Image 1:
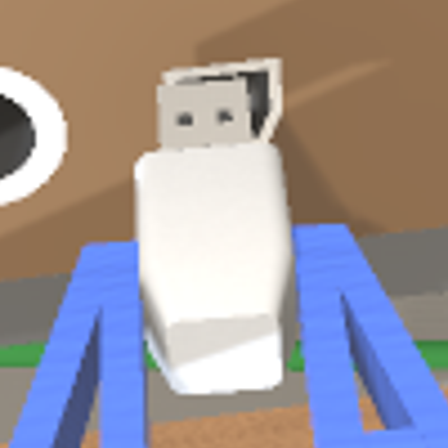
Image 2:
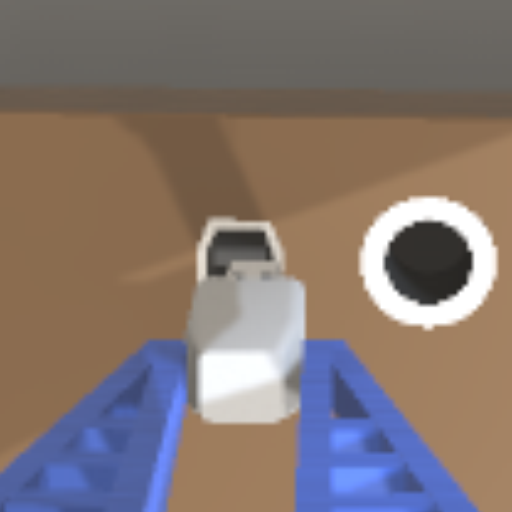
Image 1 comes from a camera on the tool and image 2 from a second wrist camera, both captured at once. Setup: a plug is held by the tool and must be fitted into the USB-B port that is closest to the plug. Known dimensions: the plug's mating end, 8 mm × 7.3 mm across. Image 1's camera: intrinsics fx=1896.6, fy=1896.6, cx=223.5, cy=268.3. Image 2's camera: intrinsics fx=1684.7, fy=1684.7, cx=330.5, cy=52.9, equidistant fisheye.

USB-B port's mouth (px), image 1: (224, 108)
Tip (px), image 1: (204, 113)
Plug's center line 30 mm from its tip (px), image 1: (222, 335)
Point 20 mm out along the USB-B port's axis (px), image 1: (252, 247)
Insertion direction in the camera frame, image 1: [-0.12, -0.66, 0.74]
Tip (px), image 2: (255, 288)
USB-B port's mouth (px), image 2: (240, 259)
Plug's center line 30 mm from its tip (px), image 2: (242, 379)
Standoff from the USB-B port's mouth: 3.7 mm
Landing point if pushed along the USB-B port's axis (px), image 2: (258, 279)
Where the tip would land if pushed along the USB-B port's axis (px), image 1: (199, 89)

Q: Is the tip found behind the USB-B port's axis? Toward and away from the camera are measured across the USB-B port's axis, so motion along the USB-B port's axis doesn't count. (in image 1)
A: No

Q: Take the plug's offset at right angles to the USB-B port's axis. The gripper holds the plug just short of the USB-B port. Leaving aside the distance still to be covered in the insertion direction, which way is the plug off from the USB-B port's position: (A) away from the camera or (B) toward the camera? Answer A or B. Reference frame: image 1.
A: B

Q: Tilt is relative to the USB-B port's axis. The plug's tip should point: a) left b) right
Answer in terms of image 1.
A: a

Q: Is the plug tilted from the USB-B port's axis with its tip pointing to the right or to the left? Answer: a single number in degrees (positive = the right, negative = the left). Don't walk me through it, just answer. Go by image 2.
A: -4

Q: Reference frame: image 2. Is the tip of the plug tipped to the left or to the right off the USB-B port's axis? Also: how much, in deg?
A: Left, 4 degrees

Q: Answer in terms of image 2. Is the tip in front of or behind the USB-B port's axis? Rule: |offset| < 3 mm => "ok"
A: ok

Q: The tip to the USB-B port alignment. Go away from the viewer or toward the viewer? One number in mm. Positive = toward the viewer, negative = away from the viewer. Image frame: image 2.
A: 1.6

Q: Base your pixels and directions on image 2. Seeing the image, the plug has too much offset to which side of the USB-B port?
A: The right
